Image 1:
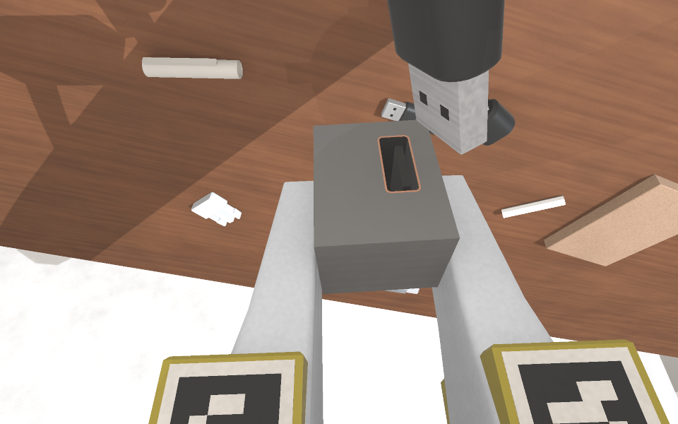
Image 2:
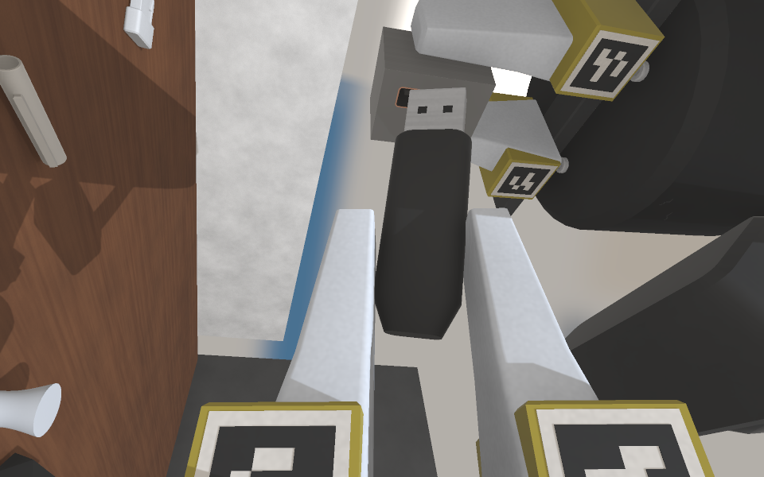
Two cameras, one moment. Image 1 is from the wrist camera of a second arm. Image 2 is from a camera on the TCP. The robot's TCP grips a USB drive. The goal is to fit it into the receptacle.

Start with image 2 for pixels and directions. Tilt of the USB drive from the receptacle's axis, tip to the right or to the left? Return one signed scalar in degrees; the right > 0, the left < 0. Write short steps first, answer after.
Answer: Tip at (438, 95)
50 mm back along its center line: (413, 326)
If it were straight, that would be at (472, 310)
The difference has a component of 62.8 px to the left
At about 6.26 px/mm, that's 62.8 / 6.26 = 10.0 mm
Its back end leans asin(10.0 / 50) = 12° that way, so its tip points to the right
Answer: 12

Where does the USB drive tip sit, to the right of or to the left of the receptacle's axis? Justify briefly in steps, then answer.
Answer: Tip at (438, 95), receptacle at (423, 100)
Gap along the axis ≈ 7.2 mm
Pushed straight in, it lands at (435, 74)
Its miss has a component of 14.9 px to the right
Scale that way ≈ 4.33 px/mm
Offset = 14.9 / 4.33 = 3.4 mm
Answer: Right

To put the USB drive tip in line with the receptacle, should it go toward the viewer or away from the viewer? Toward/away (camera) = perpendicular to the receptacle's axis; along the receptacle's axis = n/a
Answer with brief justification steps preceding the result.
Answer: Image 2: tip at (438, 95), receptacle at (423, 100)
Image 1: tip at (449, 130), receptacle at (397, 162)
Let g be the gap along the axis, d the offset away from image 2's camera, and s the offset to the right in image 2
s ≈ 3.4 mm
In image 2 it looks -0.5 mm out along the axis: 0.62 g + 0.78 d - 0.02 s = -0.5
In image 1 it looks 5.7 mm out along the axis: 0.7 g - 0.42 d - 0.58 s = 5.7
Solving: g = 7.2 mm, d = -6.3 mm
Answer: Away

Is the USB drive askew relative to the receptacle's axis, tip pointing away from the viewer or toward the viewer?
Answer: Toward

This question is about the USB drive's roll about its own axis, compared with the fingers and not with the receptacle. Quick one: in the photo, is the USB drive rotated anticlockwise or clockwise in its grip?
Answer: It's rotated anticlockwise in its grip.

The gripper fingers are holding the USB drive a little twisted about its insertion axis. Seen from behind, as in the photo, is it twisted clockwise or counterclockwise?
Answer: Counterclockwise

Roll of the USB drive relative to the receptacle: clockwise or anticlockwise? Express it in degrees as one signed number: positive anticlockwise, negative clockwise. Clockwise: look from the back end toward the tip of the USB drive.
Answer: 22
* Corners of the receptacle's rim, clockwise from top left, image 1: (378, 137), (407, 136), (419, 190), (387, 191)
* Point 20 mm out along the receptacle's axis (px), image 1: (412, 51)
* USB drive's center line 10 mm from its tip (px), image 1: (445, 70)
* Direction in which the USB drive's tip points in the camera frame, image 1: [0.26, 0.65, 0.71]
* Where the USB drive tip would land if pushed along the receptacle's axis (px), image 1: (440, 163)
